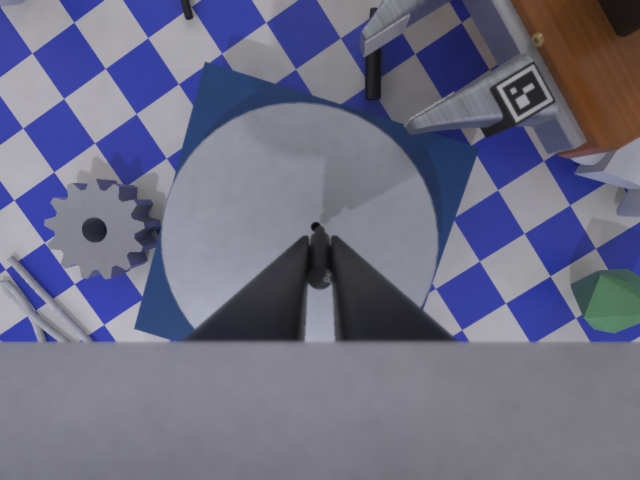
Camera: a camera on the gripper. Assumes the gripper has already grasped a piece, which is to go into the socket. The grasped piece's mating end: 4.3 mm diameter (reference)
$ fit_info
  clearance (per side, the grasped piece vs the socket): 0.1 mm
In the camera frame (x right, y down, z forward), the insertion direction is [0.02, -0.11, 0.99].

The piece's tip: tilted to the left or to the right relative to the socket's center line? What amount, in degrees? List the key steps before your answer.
Tip at (320,230)
30 mm back along its center line: (320,259)
If it were straight, that would be at (318,237)
The difference has a component of 1.6 px to the right
At about 2.72 px/mm, that's 1.6 / 2.72 = 0.6 mm
Its rear end leans asin(0.6 / 30) = 1° that way, so its tip points to the left
=> left, 1 degree

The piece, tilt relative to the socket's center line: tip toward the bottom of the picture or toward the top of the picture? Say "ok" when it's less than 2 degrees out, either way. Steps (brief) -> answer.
Tip at (320,230)
30 mm back along its center line: (320,259)
If it were straight, that would be at (318,237)
The difference has a component of 22.6 px toward the bottom of the picture
At about 2.7 px/mm, that's 22.6 / 2.7 = 8.4 mm
Its rear end leans asin(8.4 / 30) = 16° that way, so its tip points toward the top of the picture
=> up

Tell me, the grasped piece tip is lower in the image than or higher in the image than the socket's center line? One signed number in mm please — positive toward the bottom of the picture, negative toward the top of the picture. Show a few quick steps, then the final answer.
Tip at (320,230), socket at (315,226)
Gap along the axis ≈ 6.2 mm
Pushed straight in, it lands at (320,229)
Its miss has a component of 2.2 px toward the bottom of the picture
Scale that way ≈ 2.2 px/mm
Offset = 2.2 / 2.2 = 1.0 mm
=> 1.0
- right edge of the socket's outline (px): (320,226)
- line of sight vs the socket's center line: 5 degrees
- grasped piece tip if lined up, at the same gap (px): (315,227)
